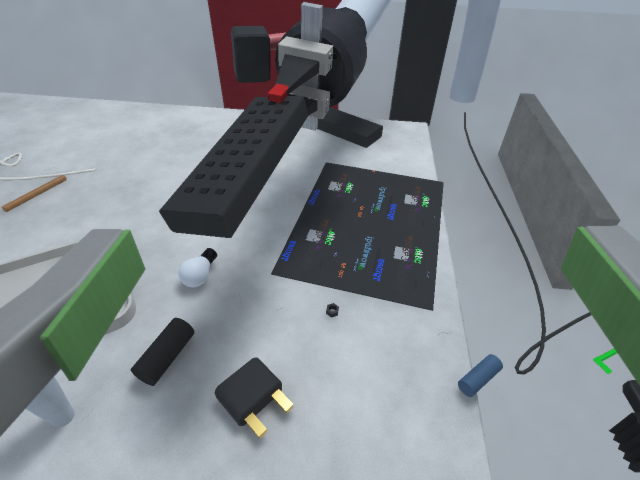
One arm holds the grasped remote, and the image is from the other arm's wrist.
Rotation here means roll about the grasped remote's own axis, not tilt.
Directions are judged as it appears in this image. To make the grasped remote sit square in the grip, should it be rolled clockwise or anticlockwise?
clockwise
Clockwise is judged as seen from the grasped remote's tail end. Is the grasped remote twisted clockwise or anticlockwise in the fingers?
clockwise
